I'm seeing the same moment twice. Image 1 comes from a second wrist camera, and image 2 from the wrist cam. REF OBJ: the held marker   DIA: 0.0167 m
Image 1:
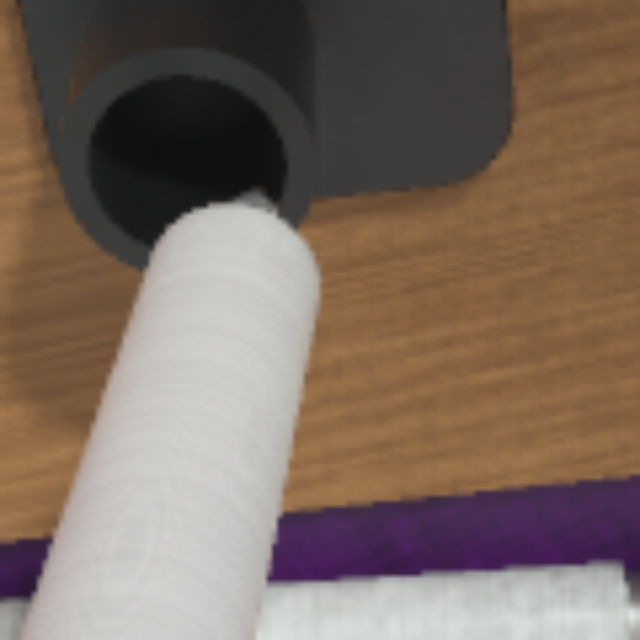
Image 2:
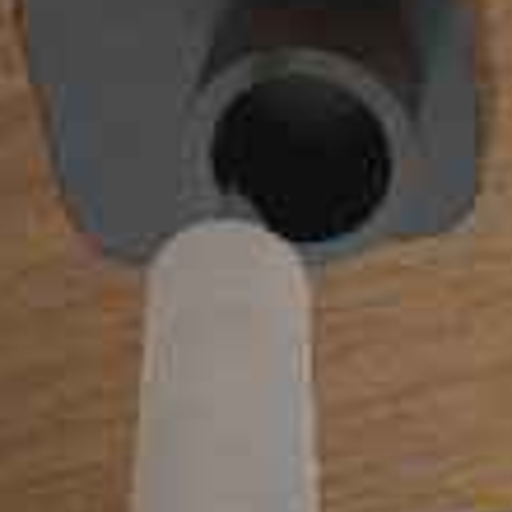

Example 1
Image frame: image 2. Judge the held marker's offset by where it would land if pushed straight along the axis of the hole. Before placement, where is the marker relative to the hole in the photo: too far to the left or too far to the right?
It's too far to the left.
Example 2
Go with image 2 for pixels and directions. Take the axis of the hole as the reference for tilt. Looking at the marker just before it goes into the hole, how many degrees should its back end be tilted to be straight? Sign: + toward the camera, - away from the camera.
+3°
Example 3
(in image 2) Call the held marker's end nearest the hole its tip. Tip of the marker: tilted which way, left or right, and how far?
5° to the left
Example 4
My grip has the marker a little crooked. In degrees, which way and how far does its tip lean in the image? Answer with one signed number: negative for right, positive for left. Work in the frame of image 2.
5°
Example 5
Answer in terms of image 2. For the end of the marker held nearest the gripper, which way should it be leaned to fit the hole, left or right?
left
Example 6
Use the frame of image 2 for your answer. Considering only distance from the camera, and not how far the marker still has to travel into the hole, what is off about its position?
It is too far from the camera
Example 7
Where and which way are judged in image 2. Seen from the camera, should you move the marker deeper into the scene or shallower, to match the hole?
Shallower
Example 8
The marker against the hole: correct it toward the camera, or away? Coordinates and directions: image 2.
toward the camera
